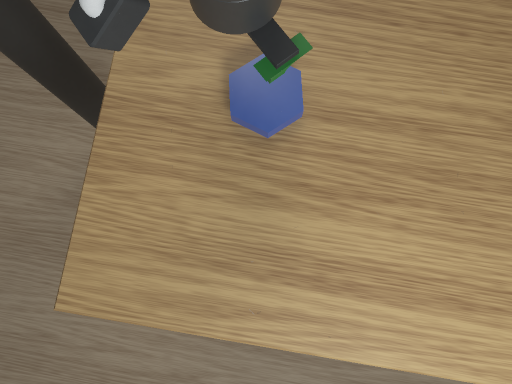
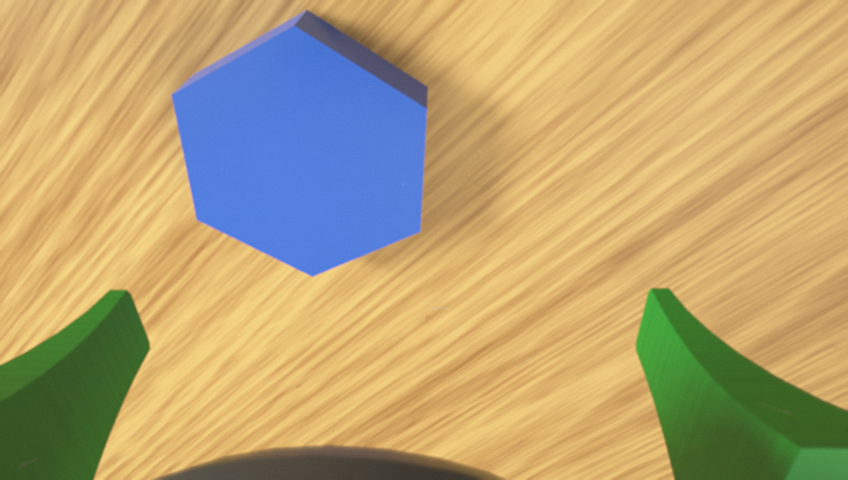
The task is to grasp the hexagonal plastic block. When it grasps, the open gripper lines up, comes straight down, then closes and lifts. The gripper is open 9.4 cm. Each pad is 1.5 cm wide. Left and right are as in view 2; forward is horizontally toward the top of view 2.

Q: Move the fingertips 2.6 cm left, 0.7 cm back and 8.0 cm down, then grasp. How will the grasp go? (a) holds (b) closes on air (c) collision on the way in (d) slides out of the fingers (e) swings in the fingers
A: a

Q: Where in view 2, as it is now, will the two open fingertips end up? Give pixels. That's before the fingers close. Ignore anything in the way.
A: [174, 161] and [475, 158]
